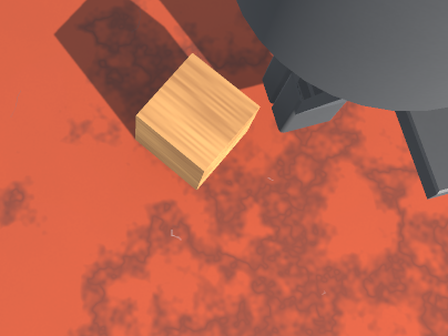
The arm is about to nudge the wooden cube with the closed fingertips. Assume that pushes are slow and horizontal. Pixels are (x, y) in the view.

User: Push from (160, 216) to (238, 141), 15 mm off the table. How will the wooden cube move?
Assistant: It slides, and turns counterclockwise by about 60° (seen from above).
